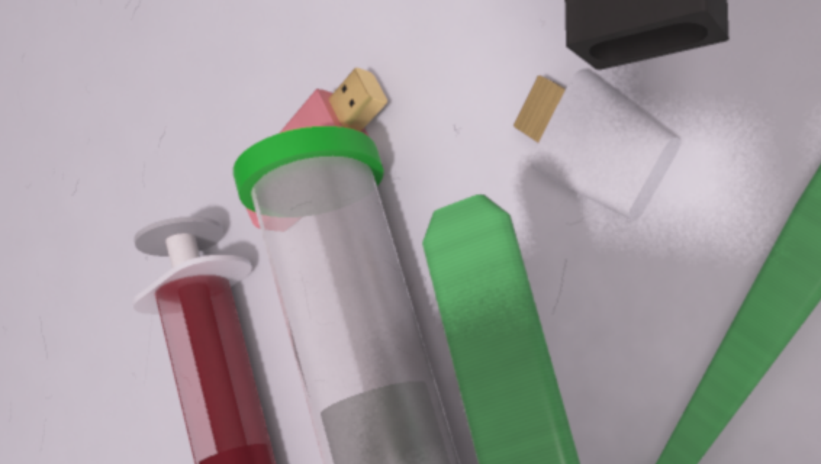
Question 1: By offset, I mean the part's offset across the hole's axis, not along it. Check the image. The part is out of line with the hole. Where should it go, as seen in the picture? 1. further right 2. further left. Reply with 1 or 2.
1
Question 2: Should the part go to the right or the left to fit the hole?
It should go to the right.
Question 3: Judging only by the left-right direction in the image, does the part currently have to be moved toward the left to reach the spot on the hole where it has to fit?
No
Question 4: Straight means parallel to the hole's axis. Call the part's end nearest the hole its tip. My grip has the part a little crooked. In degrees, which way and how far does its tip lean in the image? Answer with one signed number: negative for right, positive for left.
14°
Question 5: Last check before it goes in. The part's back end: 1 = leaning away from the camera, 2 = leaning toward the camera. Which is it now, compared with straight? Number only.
2
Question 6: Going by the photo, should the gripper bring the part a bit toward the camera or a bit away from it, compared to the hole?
A bit toward the camera, 18.4 mm.
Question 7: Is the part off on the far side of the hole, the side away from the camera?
Yes
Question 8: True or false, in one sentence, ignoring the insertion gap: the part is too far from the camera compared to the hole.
True, it is too far from the camera.
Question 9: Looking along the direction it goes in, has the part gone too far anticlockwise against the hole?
No
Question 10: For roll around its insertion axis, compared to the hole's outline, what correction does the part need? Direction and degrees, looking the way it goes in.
Counterclockwise 13°
